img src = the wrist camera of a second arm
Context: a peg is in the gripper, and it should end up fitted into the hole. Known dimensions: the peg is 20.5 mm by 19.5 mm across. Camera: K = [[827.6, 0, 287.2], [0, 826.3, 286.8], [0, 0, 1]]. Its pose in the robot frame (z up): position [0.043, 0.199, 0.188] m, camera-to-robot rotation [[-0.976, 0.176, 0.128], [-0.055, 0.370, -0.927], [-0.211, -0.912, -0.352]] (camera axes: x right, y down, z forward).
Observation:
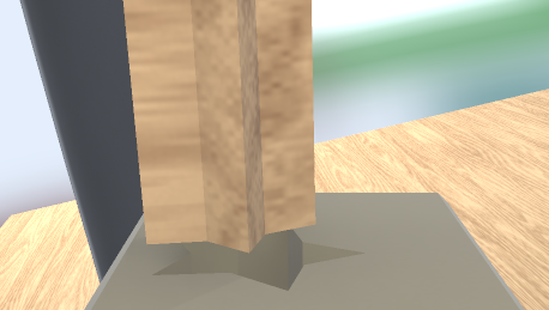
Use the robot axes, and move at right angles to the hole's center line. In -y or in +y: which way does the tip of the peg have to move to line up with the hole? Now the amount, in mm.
+y, 2.8 mm
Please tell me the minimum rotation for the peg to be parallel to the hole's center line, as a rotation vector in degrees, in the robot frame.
[1, -2, 0]
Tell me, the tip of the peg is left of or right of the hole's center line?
Left
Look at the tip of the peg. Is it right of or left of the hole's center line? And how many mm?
Left, 3.1 mm
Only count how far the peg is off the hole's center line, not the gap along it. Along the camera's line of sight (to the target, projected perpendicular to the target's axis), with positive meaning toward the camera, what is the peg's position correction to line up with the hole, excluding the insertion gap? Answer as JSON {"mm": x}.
{"mm": 3.2}
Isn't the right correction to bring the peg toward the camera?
Yes
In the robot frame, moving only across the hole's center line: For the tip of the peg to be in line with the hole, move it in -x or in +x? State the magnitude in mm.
-x, 3.3 mm
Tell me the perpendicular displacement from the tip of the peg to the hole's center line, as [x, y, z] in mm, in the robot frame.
[-3.3, 2.8, -0.6]
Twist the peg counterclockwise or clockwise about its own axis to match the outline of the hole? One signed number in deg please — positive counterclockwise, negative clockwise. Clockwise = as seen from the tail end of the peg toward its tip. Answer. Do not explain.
1
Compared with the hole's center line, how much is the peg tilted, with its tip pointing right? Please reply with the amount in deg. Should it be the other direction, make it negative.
2
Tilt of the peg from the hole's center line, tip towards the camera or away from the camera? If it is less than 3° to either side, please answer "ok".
ok
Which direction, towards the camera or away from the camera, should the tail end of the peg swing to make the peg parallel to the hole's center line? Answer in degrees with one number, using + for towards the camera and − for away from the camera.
-1
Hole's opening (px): (253, 253)
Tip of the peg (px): (227, 226)
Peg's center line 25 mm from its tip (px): (214, 10)
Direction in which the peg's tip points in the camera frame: [0.03, 0.93, 0.36]
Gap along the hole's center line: 2.4 mm
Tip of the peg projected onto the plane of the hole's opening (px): (227, 245)
